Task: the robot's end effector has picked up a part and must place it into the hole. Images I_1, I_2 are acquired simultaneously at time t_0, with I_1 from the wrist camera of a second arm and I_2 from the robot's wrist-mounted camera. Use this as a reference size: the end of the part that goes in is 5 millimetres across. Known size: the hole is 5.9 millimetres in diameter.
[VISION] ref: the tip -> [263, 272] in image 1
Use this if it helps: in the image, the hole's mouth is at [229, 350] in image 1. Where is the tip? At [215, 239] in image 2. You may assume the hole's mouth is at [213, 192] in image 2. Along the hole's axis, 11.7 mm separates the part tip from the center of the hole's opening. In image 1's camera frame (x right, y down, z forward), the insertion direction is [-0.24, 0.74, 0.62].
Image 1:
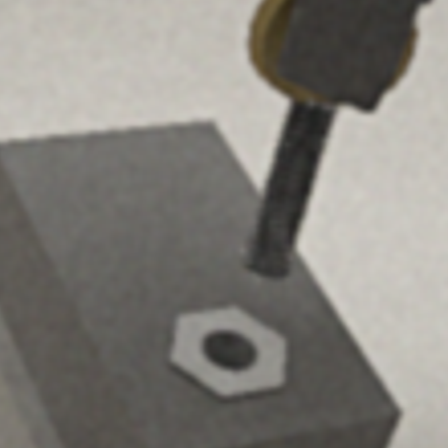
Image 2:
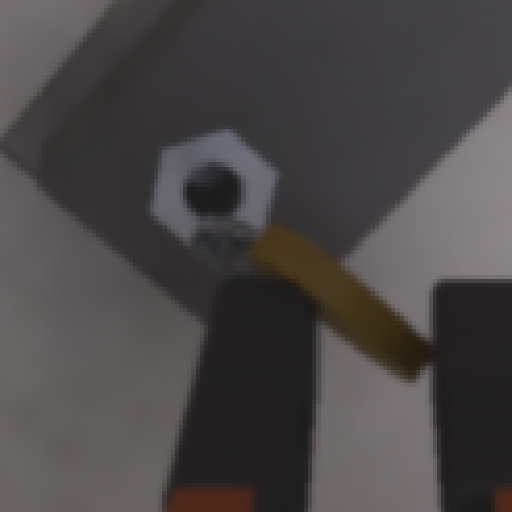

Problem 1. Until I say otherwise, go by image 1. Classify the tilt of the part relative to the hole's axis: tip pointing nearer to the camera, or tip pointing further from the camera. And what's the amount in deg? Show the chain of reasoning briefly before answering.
If it were straight, the part would be seen about 50° from end-on
It's seen about 70° from end-on
Its tail end leans 70 - 50 = 20° further from the camera, so its tip points nearer to the camera
=> 20 degrees nearer
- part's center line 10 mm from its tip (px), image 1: [292, 175]
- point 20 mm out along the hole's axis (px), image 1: [277, 198]
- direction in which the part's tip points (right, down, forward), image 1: [-0.28, 0.91, 0.31]
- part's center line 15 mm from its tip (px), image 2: [291, 278]
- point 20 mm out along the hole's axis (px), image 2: [231, 259]
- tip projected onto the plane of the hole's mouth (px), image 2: [206, 201]
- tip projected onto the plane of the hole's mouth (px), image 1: [235, 358]
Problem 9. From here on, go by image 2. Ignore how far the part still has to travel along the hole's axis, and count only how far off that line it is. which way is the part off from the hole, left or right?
left
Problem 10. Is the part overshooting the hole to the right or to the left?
left
